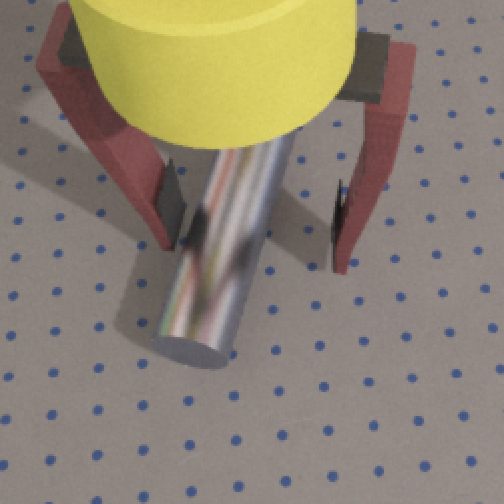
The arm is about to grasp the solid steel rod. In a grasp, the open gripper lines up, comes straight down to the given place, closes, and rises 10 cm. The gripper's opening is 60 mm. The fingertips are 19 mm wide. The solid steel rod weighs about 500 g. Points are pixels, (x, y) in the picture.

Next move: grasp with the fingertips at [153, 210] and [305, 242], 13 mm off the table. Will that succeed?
Yes
